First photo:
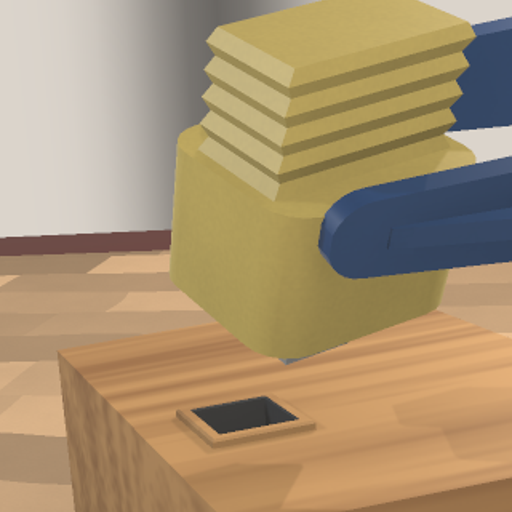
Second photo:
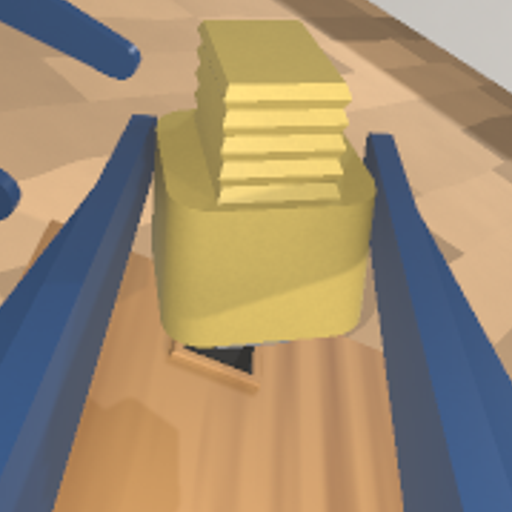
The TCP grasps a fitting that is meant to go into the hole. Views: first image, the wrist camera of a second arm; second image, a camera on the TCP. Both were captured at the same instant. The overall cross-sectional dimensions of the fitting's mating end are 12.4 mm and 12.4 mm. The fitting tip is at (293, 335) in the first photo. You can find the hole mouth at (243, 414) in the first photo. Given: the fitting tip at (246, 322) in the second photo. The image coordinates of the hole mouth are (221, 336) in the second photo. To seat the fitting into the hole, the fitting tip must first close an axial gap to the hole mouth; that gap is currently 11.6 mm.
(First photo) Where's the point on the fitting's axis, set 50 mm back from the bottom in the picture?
(341, 25)
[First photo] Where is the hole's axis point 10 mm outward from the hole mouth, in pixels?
(240, 355)
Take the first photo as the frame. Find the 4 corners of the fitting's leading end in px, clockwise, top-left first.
(241, 327), (301, 307), (347, 343), (286, 365)
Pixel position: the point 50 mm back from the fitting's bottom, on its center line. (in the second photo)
(268, 49)
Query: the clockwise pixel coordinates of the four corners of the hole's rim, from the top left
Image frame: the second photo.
(193, 302), (254, 326), (250, 373), (185, 347)
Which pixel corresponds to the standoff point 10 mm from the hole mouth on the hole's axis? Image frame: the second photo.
(243, 295)
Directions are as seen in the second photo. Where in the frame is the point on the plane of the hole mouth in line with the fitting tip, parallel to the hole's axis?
(219, 373)
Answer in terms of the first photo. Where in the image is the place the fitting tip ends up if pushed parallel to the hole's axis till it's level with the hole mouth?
(296, 403)
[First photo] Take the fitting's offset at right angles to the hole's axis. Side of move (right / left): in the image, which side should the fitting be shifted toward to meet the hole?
Left
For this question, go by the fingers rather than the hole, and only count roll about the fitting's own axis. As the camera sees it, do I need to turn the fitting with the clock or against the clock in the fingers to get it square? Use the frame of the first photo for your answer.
with
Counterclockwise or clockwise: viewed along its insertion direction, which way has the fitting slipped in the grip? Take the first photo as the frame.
It has slipped counterclockwise in the grip.
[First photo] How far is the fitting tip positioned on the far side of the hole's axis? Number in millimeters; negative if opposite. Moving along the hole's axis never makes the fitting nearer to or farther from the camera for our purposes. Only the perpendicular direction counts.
4.1
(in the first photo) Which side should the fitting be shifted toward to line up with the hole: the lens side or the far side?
the lens side
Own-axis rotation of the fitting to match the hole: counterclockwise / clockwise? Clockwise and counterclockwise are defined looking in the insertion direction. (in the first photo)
clockwise
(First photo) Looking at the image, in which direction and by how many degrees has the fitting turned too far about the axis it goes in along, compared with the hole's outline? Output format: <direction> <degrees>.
counterclockwise 13
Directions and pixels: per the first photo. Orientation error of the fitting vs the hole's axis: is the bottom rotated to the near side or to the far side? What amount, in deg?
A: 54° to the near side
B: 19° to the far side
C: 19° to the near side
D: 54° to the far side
B
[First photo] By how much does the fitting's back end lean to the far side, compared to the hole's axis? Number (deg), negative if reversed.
-19
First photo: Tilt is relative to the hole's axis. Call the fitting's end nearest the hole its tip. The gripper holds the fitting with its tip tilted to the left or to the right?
The tip is tilted to the left.
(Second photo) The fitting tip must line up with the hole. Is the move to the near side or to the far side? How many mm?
far side, 8.9 mm
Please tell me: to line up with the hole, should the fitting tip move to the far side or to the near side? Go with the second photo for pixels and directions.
far side
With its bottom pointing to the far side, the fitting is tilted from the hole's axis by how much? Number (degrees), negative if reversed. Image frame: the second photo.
6
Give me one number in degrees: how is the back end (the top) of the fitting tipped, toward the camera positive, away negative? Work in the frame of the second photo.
+6°
